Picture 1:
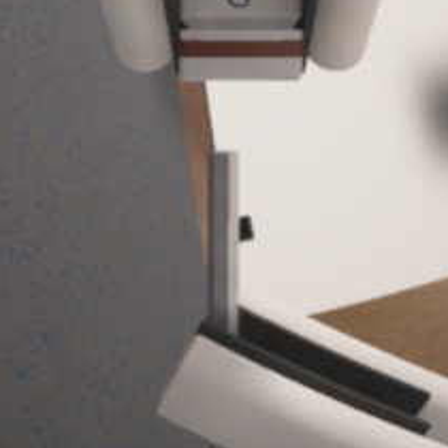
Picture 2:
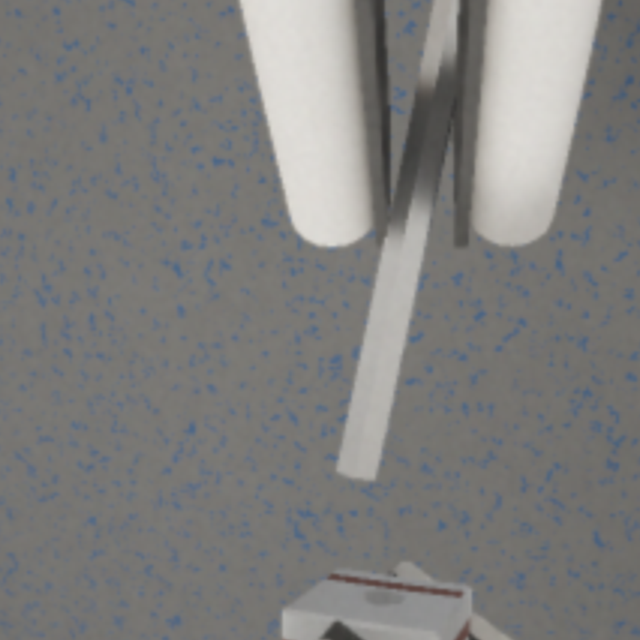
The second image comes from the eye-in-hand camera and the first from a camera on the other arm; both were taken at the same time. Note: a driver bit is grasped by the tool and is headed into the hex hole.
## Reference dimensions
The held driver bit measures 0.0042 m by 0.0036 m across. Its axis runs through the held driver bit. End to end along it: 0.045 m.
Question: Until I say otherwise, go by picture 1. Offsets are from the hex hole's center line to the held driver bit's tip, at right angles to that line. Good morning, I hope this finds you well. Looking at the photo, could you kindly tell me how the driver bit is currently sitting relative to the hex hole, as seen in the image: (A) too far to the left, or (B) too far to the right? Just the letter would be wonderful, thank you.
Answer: A
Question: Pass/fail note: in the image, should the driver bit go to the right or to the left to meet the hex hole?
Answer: To the right
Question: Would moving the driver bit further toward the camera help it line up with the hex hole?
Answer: Yes
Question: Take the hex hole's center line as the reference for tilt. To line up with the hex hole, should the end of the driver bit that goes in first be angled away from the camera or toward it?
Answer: toward
